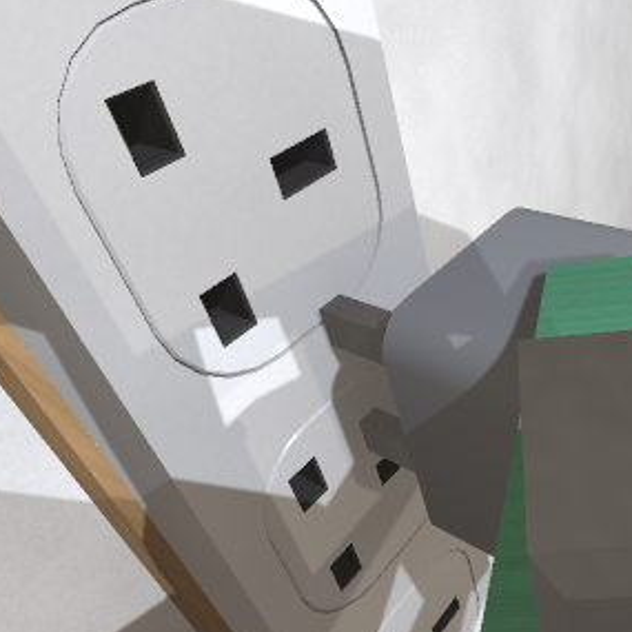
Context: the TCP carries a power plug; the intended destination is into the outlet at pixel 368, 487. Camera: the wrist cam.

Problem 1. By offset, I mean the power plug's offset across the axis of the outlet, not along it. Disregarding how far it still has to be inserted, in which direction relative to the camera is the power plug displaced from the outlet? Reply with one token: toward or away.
toward
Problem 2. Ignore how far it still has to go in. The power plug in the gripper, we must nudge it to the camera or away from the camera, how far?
Away from the camera, 11.0 mm.
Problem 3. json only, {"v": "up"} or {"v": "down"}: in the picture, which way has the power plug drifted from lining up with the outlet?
{"v": "up"}
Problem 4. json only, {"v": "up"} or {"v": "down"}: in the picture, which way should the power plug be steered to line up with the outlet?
{"v": "down"}
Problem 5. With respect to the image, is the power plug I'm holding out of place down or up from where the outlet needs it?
up
